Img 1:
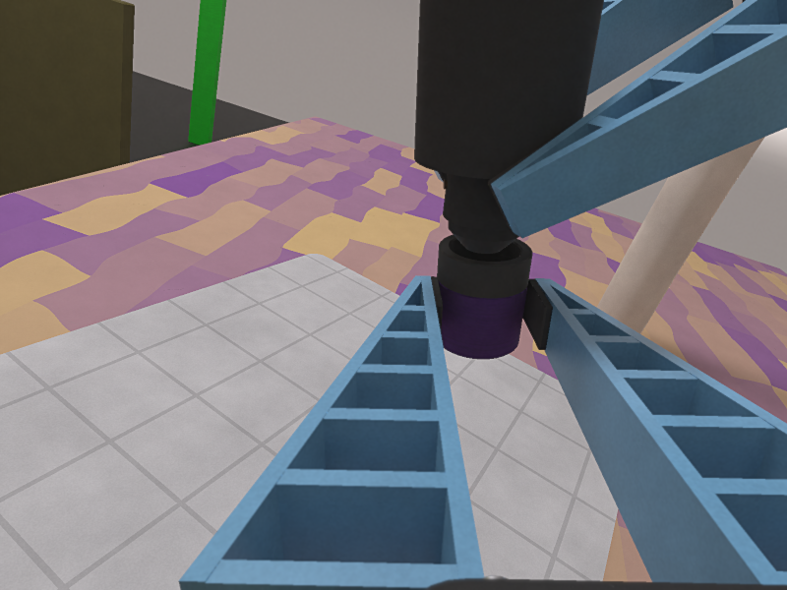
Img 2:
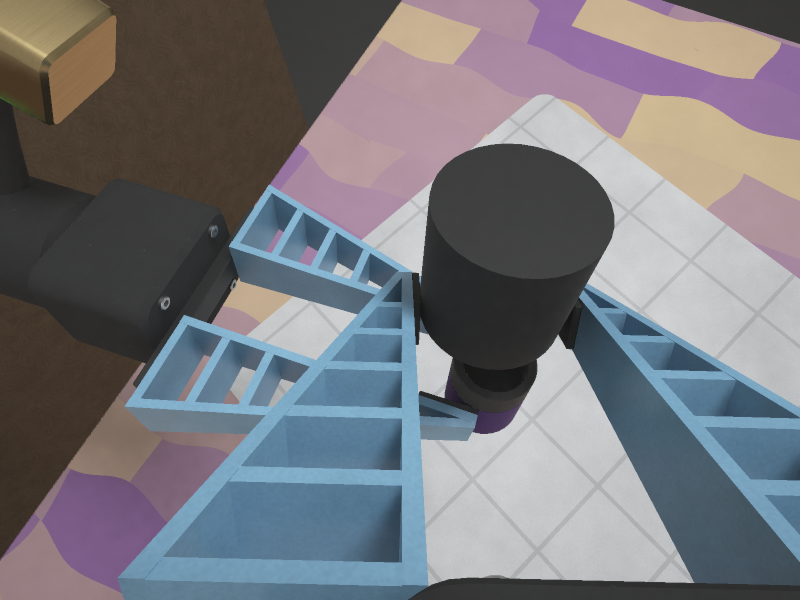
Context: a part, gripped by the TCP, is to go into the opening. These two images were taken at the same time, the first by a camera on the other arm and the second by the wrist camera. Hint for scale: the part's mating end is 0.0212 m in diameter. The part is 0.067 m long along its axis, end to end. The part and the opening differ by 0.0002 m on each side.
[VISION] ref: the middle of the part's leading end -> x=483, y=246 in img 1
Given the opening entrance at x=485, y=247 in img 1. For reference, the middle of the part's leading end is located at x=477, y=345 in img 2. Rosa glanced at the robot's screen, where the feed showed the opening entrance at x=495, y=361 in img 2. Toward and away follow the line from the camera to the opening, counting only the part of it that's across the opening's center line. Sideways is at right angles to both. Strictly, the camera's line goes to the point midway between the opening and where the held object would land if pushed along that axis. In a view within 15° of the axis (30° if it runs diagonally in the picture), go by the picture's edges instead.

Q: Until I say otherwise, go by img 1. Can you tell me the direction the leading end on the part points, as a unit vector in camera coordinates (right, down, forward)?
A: [-0.02, 0.89, 0.45]

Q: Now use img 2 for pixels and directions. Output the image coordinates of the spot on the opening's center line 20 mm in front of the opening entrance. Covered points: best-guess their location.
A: x=507, y=331

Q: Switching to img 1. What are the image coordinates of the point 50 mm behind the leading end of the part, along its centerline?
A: x=503, y=57

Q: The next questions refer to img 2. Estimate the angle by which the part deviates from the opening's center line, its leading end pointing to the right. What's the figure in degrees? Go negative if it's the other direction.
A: 0

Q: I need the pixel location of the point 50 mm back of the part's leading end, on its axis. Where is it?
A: x=506, y=252

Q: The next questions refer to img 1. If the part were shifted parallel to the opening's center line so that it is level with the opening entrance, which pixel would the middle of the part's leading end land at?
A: x=482, y=256

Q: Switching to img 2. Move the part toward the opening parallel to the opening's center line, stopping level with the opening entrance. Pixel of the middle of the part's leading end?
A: x=475, y=350

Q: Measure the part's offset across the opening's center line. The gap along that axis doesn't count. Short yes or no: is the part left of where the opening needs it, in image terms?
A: Yes

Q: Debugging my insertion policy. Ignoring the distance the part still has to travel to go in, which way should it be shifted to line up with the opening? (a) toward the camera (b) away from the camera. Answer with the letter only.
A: a

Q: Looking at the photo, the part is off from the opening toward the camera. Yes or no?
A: No

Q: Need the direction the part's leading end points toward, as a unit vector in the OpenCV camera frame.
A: [-0.02, 0.55, 0.83]
